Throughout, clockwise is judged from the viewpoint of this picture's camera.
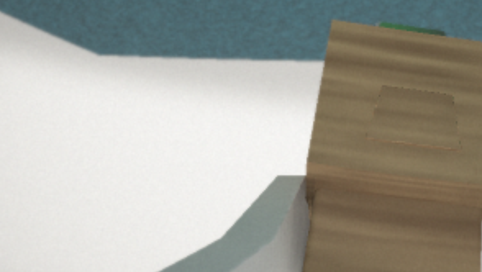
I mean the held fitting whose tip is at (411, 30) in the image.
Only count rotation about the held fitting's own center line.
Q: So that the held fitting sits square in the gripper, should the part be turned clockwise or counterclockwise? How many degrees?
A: Counterclockwise, 10°
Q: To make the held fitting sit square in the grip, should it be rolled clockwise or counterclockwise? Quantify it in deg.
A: Counterclockwise, 10°
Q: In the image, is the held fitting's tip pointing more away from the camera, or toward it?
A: Away
